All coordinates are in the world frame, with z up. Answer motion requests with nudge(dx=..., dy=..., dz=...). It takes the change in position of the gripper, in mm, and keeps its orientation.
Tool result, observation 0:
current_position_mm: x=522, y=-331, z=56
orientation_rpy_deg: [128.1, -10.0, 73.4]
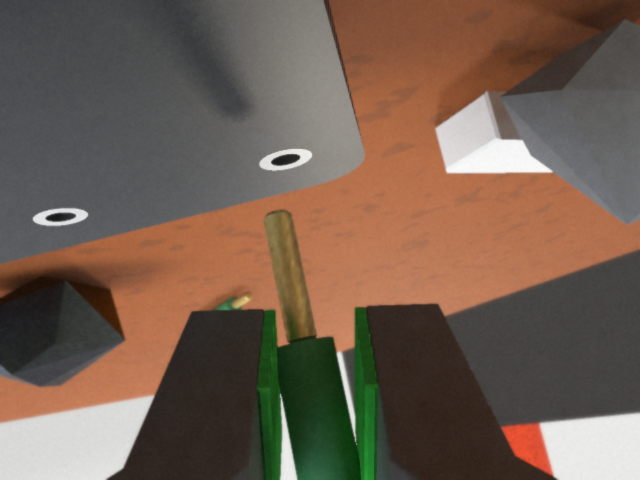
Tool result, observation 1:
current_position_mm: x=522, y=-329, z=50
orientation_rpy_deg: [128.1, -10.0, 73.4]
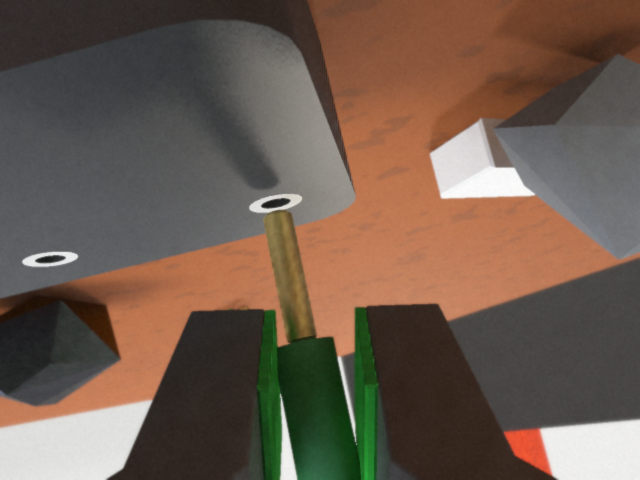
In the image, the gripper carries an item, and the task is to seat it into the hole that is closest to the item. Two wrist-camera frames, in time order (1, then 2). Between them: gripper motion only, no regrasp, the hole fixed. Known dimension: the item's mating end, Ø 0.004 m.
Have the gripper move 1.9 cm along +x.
nudge(dx=19, dy=0, dz=0)

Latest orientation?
[128.1, -10.0, 73.4]

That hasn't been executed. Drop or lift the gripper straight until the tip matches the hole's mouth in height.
nudge(dx=0, dy=0, dz=-2)

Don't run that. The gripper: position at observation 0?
x=522, y=-331, z=56
